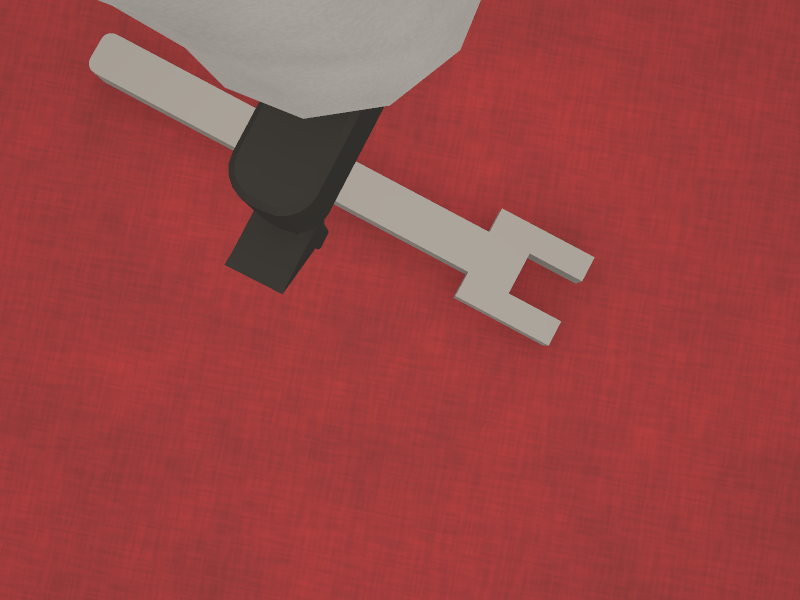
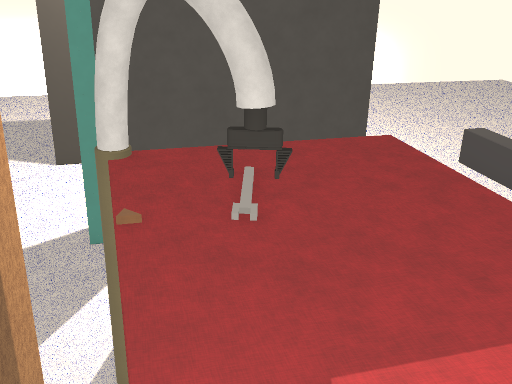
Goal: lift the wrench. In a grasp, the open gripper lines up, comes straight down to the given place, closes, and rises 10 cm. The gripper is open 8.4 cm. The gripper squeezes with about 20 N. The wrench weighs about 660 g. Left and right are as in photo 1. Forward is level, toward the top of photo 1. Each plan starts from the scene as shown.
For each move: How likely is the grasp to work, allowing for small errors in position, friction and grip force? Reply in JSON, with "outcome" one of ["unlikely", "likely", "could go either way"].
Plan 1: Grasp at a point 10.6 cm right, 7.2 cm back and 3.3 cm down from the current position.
{"outcome": "unlikely"}
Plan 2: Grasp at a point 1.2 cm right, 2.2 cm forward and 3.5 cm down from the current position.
{"outcome": "unlikely"}
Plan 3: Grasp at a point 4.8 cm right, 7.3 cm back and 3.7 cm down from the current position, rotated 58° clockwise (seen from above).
{"outcome": "could go either way"}
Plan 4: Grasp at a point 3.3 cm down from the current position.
{"outcome": "likely"}
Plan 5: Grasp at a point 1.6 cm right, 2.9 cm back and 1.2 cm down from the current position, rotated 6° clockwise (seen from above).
{"outcome": "unlikely"}
